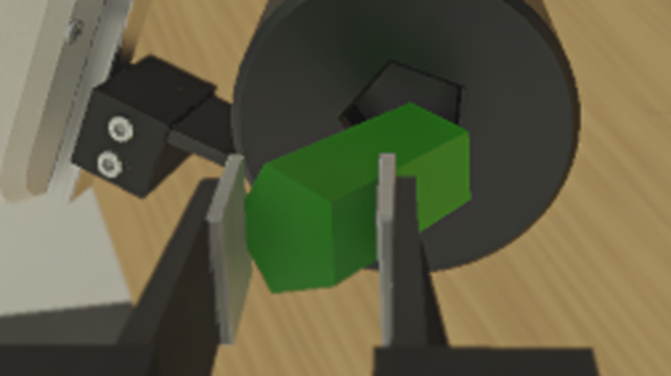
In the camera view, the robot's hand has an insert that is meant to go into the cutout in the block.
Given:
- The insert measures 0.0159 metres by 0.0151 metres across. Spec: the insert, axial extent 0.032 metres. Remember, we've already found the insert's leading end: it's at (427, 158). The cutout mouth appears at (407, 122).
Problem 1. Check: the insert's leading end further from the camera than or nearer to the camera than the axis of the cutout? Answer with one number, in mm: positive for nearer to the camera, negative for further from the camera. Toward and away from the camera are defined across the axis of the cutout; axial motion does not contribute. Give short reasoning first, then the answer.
Tip at (427, 158), cutout at (407, 122)
Gap along the axis ≈ 8.6 mm
Pushed straight in, it lands at (426, 131)
Its miss has a component of 9.1 px further from the camera
Scale that way ≈ 5.93 px/mm
Offset = 9.1 / 5.93 = 1.5 mm
Answer: -1.5
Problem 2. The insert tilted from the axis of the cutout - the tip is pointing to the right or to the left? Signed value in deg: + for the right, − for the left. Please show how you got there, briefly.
Tip at (427, 158)
30 mm back along its center line: (298, 226)
If it were straight, that would be at (433, 288)
The difference has a component of 135.0 px to the left
At about 8.66 px/mm, that's 135.0 / 8.66 = 15.6 mm
Its rear end leans asin(15.6 / 30) = 31° that way, so its tip points to the right
Answer: 31
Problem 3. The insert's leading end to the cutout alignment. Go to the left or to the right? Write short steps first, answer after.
Tip at (427, 158), cutout at (407, 122)
Gap along the axis ≈ 8.6 mm
Pushed straight in, it lands at (426, 131)
Its miss has a component of 18.0 px to the right
Scale that way ≈ 6.58 px/mm
Offset = 18.0 / 6.58 = 2.7 mm
Answer: left
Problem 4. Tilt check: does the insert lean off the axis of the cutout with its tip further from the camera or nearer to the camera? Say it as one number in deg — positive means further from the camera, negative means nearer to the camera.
11
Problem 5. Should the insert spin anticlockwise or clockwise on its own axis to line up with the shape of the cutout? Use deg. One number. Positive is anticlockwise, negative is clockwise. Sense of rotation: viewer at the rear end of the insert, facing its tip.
-8
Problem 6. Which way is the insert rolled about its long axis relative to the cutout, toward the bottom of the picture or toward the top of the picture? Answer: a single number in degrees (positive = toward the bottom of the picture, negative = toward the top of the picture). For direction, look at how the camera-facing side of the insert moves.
-8
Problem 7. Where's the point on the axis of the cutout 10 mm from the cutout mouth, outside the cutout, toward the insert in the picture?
(408, 154)
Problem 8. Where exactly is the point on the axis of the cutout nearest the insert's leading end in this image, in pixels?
(408, 149)
